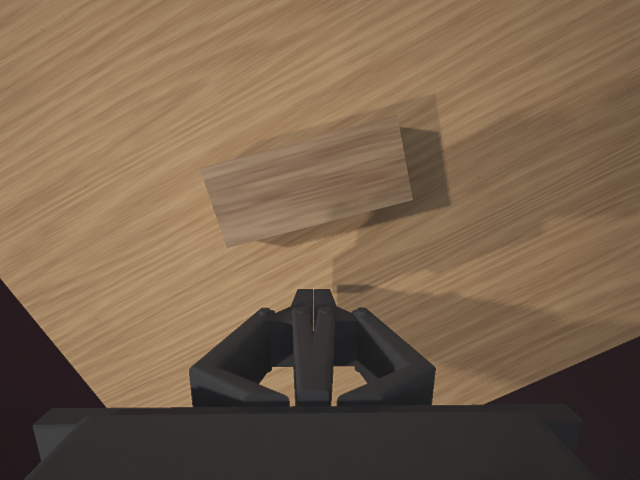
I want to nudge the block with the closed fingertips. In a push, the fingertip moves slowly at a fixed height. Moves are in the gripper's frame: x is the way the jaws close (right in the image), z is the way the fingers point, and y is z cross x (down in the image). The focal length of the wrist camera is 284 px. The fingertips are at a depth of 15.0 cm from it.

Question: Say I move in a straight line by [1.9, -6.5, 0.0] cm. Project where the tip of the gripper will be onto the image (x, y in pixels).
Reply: [354, 181]

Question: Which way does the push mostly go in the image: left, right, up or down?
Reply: up

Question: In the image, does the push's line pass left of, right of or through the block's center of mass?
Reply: Right of it

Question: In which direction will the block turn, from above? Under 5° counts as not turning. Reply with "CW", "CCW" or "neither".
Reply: CCW
